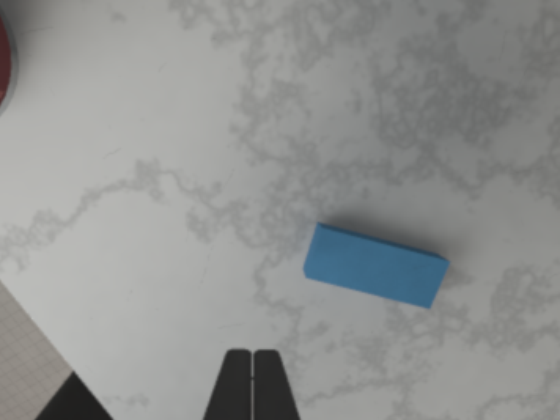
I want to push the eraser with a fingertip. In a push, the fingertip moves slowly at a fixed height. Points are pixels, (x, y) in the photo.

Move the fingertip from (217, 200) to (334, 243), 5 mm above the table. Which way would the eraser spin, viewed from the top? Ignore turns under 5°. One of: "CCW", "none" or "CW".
none
